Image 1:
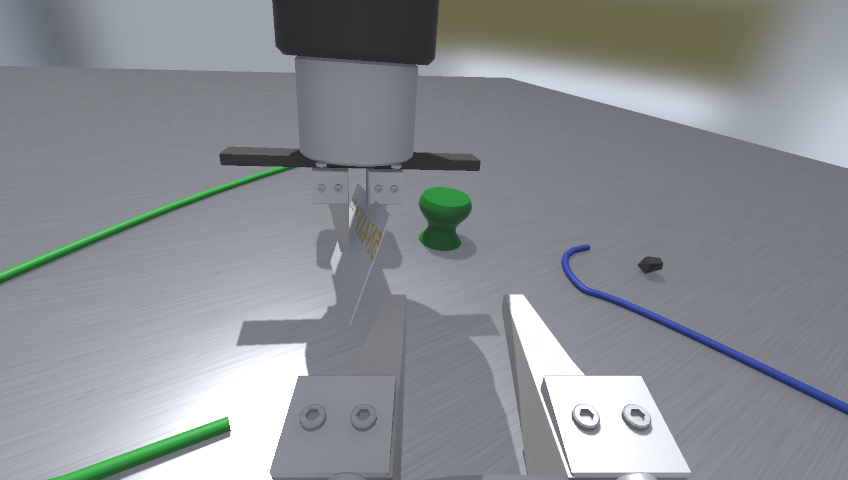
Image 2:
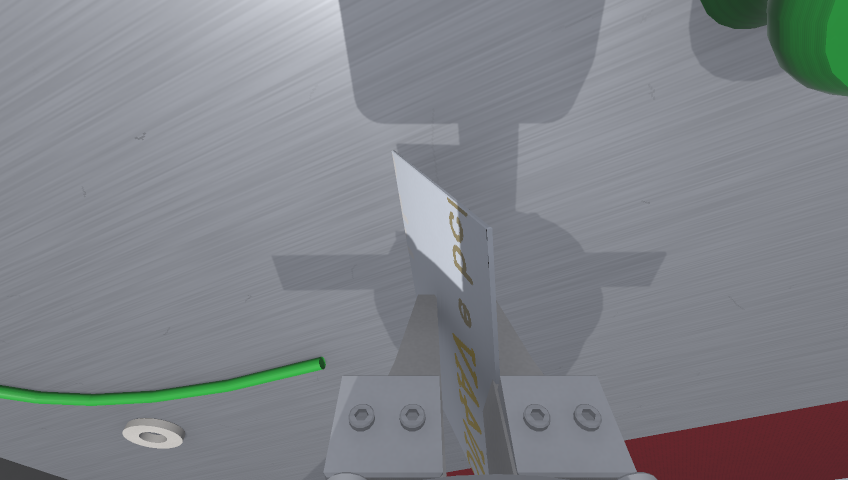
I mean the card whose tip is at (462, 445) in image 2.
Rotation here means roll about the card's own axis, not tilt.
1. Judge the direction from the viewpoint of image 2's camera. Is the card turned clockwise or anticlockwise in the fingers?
anticlockwise
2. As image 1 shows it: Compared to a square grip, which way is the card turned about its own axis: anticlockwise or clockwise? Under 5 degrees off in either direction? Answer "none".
clockwise
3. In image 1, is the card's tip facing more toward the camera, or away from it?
toward
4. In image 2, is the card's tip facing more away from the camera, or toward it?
away
